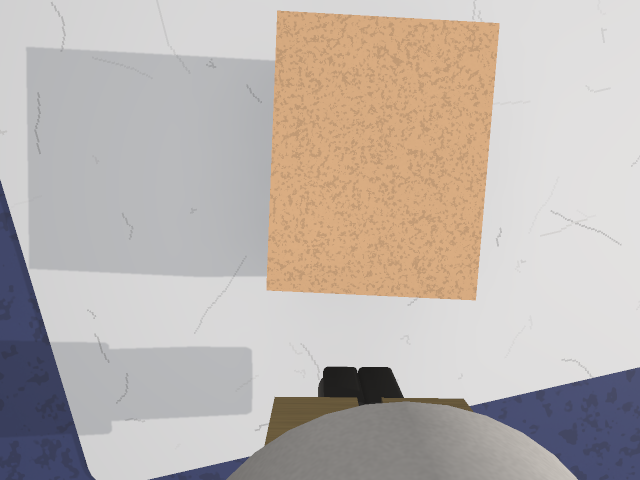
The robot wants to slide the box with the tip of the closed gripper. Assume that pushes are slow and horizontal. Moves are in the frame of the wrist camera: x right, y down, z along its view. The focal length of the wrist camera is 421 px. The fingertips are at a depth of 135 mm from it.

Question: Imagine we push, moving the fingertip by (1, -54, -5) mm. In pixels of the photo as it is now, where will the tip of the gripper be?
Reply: (361, 234)

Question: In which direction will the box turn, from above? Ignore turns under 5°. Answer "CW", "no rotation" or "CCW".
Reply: no rotation

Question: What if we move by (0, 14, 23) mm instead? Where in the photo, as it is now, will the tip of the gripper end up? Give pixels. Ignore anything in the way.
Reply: (351, 418)

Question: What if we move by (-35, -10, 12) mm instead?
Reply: (253, 361)

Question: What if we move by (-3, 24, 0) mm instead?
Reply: (348, 479)
